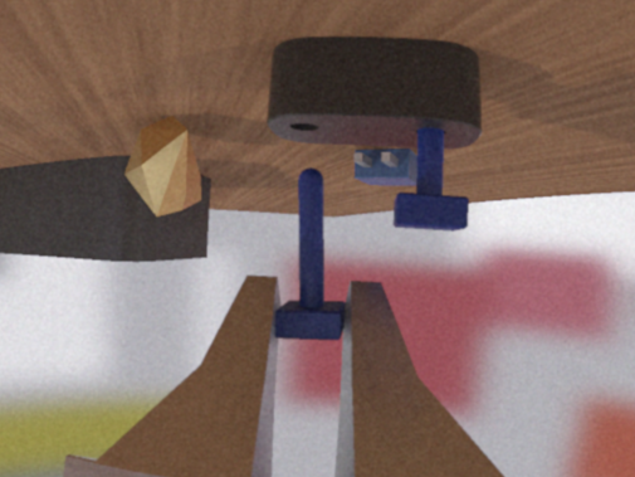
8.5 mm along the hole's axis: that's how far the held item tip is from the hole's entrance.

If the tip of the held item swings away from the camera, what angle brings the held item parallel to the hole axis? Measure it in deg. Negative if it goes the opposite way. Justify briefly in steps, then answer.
If it were straight, the held item would be seen about 80° from end-on
It's seen about 81° from end-on
Its tail end leans 81 - 80 = 1° farther from the camera, so its tip points closer to the camera
Answer: 1
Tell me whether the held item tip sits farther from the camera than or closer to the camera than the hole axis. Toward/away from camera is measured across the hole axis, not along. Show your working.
Tip at (310, 168), hole at (304, 127)
Gap along the axis ≈ 8.5 mm
Pushed straight in, it lands at (312, 131)
Its miss has a component of 4.1 px farther from the camera
Scale that way ≈ 1.16 px/mm
Offset = 4.1 / 1.16 = 3.5 mm
Answer: farther
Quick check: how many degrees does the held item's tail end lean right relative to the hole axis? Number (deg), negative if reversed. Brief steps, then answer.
Tip at (310, 168)
30 mm back along its center line: (311, 301)
If it were straight, that would be at (303, 301)
The difference has a component of 8.0 px right
At about 4.42 px/mm, that's 8.0 / 4.42 = 1.8 mm
Its tail end leans asin(1.8 / 30) = 3° that way, so its tip points left
Answer: 3
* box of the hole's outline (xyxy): [289, 123, 318, 130]
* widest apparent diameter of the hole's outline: 29 px
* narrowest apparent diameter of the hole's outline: 8 px
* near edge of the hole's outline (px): (304, 123)
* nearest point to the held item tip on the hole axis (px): (302, 164)
